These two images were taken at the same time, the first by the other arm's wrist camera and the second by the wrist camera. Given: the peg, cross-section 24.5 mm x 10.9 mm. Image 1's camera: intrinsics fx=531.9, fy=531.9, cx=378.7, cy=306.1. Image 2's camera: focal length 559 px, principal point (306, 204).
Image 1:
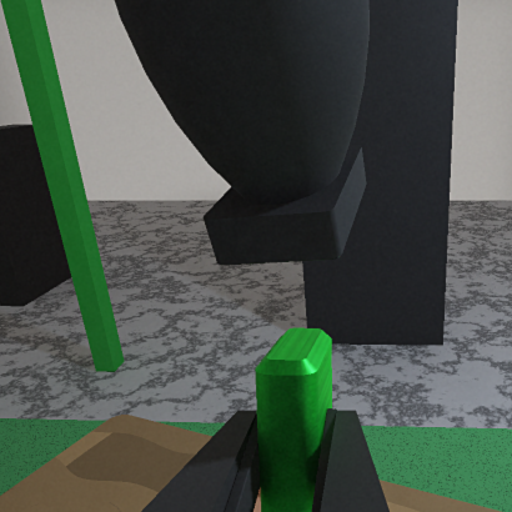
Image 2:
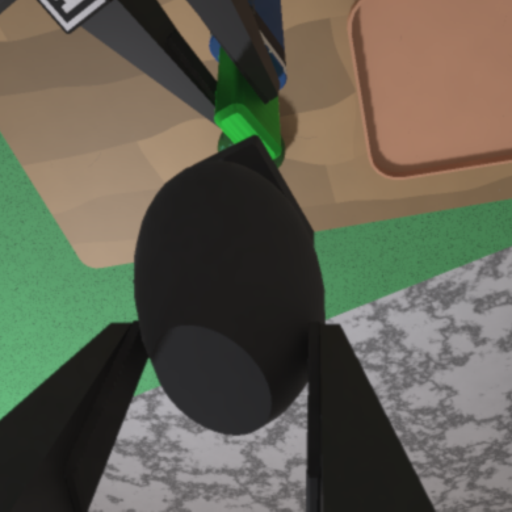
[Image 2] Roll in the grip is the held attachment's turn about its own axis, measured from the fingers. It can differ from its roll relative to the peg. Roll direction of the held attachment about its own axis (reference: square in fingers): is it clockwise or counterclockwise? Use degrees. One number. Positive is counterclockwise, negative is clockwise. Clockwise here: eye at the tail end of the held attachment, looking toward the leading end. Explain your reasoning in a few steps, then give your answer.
Across its leading end, its midline runs from (222, 216) to (288, 185)
Square in the fingers, that would run from (217, 200) to (292, 201)
So it's rolled about 27° counterclockwise
=> 27

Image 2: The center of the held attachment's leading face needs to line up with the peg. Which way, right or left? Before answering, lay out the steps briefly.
Leading end at (255, 201), peg at (248, 139)
Gap along the axis ≈ 22.7 mm
Pushed straight on, it lands at (254, 148)
Its miss has a component of 5.7 px right
Scale that way ≈ 3.29 px/mm
Offset = 5.7 / 3.29 = 1.7 mm
=> Left

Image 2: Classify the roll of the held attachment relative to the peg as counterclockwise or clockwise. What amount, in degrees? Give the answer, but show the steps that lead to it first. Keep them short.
Across its leading end, its midline runs from (222, 216) to (288, 185)
Matched to the peg, that would run from (224, 218) to (286, 183)
So it's rolled about 5° clockwise
=> Clockwise, 5 deg

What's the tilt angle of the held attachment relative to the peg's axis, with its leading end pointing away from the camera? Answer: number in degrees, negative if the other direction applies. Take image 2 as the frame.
20

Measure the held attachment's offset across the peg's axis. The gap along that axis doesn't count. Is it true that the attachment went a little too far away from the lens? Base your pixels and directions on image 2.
Yes

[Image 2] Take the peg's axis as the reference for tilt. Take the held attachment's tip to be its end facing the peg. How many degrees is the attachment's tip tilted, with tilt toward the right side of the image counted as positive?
6°

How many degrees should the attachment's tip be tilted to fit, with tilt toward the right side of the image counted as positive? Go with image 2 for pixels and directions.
-6°
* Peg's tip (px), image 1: (296, 342)
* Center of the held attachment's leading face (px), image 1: (300, 219)
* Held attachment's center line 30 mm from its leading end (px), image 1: (264, 41)
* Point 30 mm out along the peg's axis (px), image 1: (292, 178)
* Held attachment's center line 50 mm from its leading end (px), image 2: (230, 308)
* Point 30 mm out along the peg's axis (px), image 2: (248, 211)
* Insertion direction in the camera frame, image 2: [-0.07, -0.71, 0.70]
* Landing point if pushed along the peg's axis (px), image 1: (303, 336)

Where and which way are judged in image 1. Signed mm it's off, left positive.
-1.3 mm
